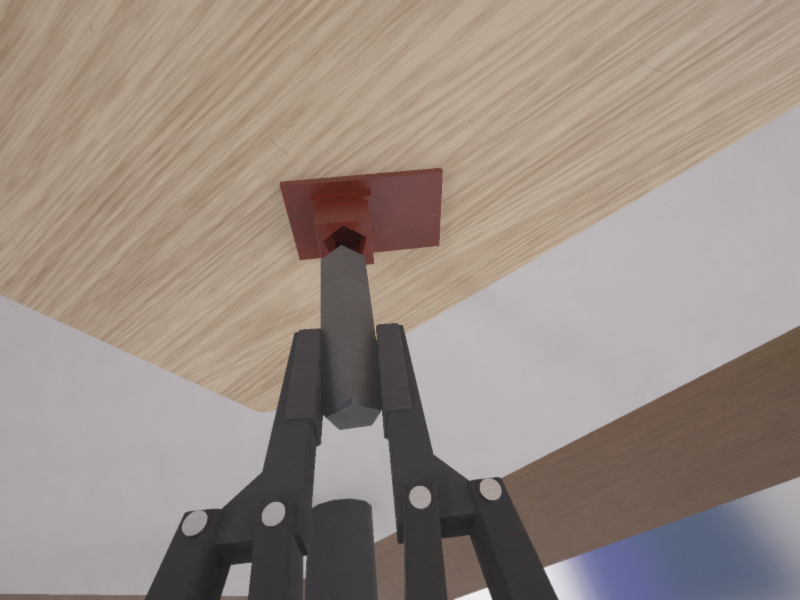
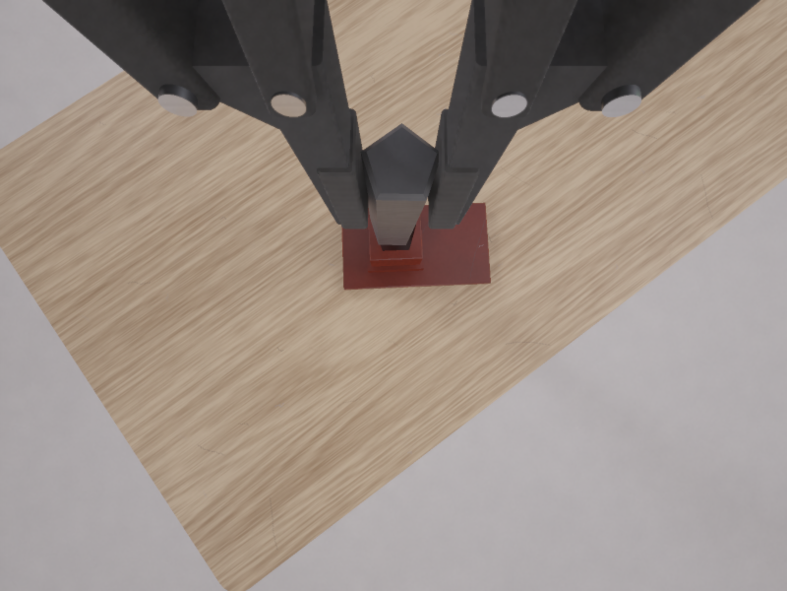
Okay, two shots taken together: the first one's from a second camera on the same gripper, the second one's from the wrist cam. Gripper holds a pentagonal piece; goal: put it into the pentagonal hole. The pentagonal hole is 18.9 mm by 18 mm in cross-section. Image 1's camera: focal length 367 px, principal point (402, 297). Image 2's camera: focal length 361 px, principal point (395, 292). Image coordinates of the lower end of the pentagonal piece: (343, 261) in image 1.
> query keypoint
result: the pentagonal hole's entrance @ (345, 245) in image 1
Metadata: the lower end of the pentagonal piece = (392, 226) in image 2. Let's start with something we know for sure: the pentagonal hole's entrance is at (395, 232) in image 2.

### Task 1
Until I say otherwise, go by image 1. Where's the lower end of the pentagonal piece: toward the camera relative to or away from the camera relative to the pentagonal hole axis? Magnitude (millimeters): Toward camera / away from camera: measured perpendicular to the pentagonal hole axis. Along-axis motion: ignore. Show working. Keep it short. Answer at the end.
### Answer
Image 1: tip at (343, 261), pentagonal hole at (345, 245)
Image 2: tip at (392, 226), pentagonal hole at (395, 232)
Let g be the gap along the axis, d the offset away from image 1's camera, and s the offset to the right in image 1
s ≈ -1.3 mm
In image 1 it looks 6.6 mm out along the axis: 0.55 g + 0.83 d + 0.01 s = 6.6
In image 2 it looks 2.1 mm out along the axis: 0.25 g - 0.97 d - 0.01 s = 2.1
Solving: g = 11.0 mm, d = 0.7 mm
So: away, 0.7 mm
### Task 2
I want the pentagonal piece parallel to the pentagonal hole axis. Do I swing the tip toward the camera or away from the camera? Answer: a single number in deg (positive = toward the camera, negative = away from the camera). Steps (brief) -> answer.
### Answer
Tip at (343, 261)
50 mm back along its center line: (350, 363)
If it were straight, that would be at (345, 356)
The difference has a component of 7.2 px away from the camera
At about 2.02 px/mm, that's 7.2 / 2.02 = 3.6 mm
Its tail end leans asin(3.6 / 50) = 4° that way, so its tip points toward the camera
So: -4
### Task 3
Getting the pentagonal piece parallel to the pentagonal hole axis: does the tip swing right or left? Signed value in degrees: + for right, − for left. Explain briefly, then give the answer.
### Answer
Tip at (343, 261)
50 mm back along its center line: (350, 363)
If it were straight, that would be at (345, 356)
The difference has a component of 4.5 px right
At about 3.22 px/mm, that's 4.5 / 3.22 = 1.4 mm
Its tail end leans asin(1.4 / 50) = 2° that way, so its tip points left
So: 2
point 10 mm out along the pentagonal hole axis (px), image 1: (346, 258)
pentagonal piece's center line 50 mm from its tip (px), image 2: (397, 189)
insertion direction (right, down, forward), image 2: [-0.02, 0.09, 1.00]
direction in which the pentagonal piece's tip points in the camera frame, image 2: [-0.04, 0.01, 1.00]
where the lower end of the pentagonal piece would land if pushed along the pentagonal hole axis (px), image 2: (392, 233)
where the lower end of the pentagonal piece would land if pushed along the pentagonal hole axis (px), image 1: (342, 246)
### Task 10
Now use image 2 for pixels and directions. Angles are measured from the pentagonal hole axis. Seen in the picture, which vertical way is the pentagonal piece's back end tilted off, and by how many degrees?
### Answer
Down, 4°
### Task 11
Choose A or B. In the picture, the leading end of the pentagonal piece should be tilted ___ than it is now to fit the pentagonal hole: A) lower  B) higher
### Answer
A
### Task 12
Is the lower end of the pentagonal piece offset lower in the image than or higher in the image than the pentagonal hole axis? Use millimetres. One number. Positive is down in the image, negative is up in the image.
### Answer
0.6
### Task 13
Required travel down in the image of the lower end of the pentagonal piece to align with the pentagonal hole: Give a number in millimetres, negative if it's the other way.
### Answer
-0.6
